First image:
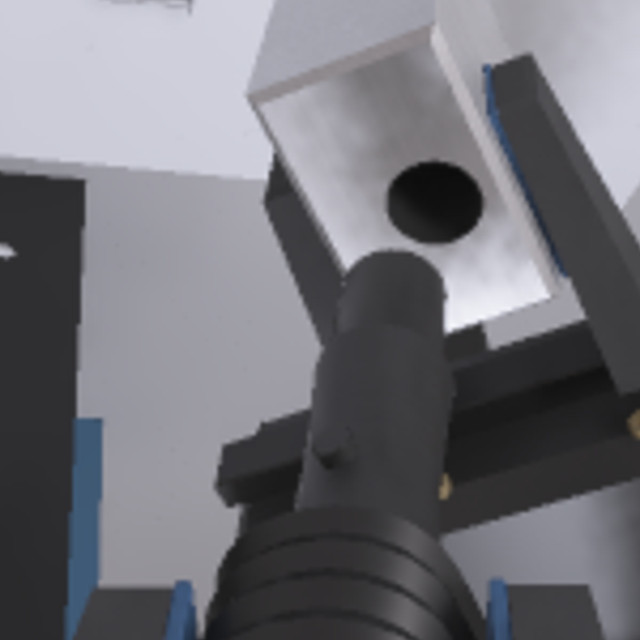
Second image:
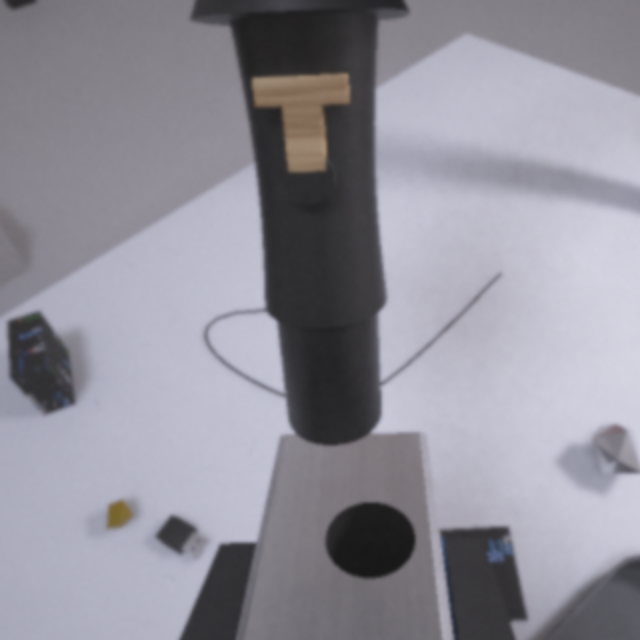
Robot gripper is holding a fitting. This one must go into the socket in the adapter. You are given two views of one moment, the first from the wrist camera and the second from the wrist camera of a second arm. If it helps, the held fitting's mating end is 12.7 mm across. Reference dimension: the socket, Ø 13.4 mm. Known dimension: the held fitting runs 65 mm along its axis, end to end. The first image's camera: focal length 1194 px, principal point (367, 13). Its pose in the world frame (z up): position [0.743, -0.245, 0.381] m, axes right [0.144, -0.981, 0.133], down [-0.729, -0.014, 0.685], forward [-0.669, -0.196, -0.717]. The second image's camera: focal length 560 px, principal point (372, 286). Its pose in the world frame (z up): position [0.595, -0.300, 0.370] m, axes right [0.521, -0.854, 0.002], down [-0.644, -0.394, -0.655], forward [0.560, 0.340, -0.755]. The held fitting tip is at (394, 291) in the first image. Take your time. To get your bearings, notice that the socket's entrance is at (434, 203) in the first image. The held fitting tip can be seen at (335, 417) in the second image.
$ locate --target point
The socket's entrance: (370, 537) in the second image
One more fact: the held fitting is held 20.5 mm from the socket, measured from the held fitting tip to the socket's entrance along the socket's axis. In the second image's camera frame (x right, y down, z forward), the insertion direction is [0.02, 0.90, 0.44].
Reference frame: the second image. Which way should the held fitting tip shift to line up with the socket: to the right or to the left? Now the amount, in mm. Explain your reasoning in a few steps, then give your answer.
Tip at (335, 417), socket at (370, 537)
Gap along the axis ≈ 20.5 mm
Pushed straight in, it lands at (342, 524)
Its miss has a component of 27.4 px to the left
Scale that way ≈ 6.7 px/mm
Offset = 27.4 / 6.7 = 4.1 mm
Answer: 4.1 mm right

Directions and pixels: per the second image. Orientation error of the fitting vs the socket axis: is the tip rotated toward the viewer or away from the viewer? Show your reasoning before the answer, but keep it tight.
Tip at (335, 417)
30 mm back along its center line: (318, 199)
If it were straight, that would be at (321, 203)
The difference has a component of 5.1 px away from the viewer
At about 2.7 px/mm, that's 5.1 / 2.7 = 1.9 mm
Its tail end leans asin(1.9 / 30) = 4° that way, so its tip points toward the viewer
Answer: Toward

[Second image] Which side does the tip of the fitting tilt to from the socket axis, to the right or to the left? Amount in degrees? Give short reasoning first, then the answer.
Tip at (335, 417)
30 mm back along its center line: (318, 199)
If it were straight, that would be at (321, 203)
The difference has a component of 3.5 px to the left
At about 8.88 px/mm, that's 3.5 / 8.88 = 0.4 mm
Its tail end leans asin(0.4 / 30) = 1° that way, so its tip points to the right
Answer: 1 degree right

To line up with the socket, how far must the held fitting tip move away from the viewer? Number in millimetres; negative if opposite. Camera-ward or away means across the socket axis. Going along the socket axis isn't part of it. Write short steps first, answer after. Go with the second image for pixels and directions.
The second image: tip at (335, 417), socket at (370, 537)
The first image: tip at (394, 291), socket at (434, 203)
Let g be the gap along the axis, d the offset away from the second image's camera, and s the offset to the right in the second image
s ≈ -4.1 mm
In the second image it looks 15.0 mm out along the axis: 0.64 g + 0.77 d + 0.03 s = 15.0
In the first image it looks 10.5 mm out along the axis: 0.54 g - 0.76 d - 0.38 s = 10.5
Solving: g = 20.4 mm, d = 2.7 mm
Answer: -2.7

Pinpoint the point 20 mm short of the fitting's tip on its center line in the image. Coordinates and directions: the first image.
(381, 400)

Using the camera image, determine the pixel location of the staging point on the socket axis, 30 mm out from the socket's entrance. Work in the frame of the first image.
(435, 347)

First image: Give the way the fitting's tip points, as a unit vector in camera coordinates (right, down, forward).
[0.09, -0.35, 0.93]

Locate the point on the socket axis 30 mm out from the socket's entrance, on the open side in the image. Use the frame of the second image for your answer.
(364, 368)

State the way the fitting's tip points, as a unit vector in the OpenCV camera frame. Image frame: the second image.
[0.04, 0.92, 0.39]

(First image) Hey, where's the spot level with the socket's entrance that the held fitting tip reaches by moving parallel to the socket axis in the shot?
(398, 199)

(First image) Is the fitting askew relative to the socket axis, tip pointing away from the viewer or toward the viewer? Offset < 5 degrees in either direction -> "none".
none
